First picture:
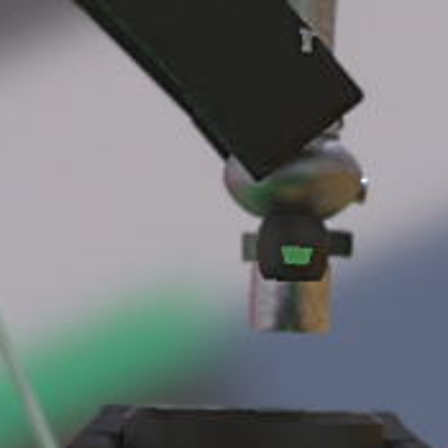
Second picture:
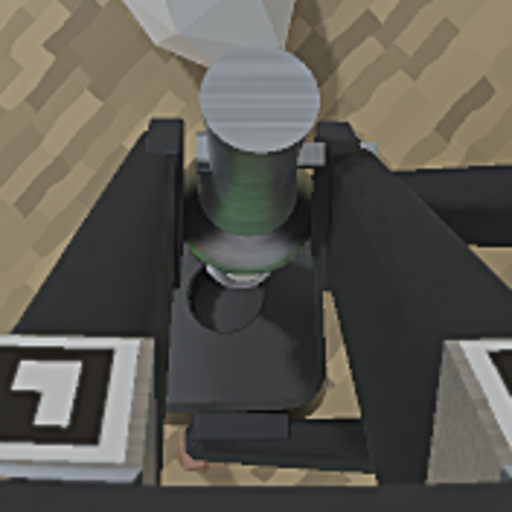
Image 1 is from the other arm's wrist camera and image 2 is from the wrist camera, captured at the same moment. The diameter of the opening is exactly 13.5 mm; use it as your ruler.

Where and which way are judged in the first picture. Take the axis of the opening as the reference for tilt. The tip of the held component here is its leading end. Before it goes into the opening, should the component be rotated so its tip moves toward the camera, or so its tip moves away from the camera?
It should be rotated so its tip moves toward the camera.
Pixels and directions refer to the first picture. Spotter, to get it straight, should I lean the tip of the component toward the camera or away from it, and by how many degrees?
Toward the camera, 7°
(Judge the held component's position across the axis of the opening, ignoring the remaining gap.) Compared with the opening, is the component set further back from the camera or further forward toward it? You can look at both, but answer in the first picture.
Further forward
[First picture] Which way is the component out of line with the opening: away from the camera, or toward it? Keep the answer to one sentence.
It is out of line toward the camera.
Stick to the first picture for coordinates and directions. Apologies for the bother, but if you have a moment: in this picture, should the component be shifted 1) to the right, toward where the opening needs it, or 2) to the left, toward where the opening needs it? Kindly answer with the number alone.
2
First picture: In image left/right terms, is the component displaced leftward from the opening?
No
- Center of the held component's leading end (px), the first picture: (288, 330)
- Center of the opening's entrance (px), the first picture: (264, 408)
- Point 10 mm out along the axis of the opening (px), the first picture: (266, 345)
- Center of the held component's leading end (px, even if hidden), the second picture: (239, 255)
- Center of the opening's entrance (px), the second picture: (226, 294)
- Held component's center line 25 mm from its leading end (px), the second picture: (246, 202)
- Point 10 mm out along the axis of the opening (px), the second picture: (220, 278)
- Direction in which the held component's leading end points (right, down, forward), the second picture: [-0.06, 0.39, 0.92]
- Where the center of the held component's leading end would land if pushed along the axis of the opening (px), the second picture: (245, 276)
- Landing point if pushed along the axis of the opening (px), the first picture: (286, 409)
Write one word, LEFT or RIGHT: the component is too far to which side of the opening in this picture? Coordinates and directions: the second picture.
RIGHT
